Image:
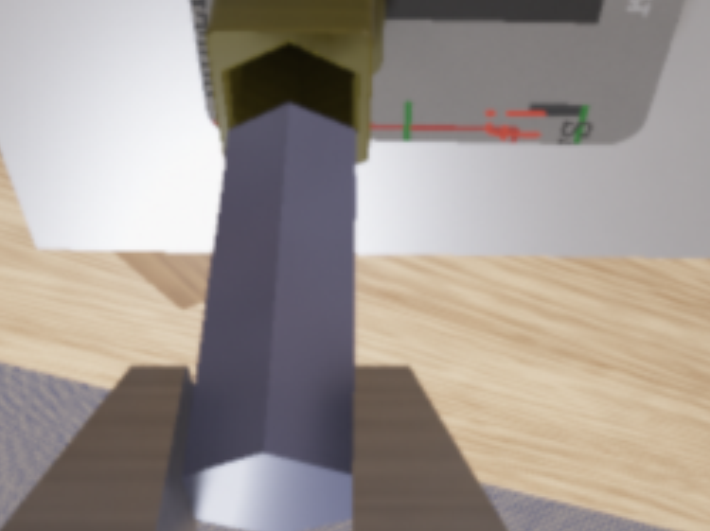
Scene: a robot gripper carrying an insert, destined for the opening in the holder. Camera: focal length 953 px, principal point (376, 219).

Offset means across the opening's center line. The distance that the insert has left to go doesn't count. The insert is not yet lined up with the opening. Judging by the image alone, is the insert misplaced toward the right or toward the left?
Toward the right
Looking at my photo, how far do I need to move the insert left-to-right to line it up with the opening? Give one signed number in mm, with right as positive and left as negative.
-1 mm
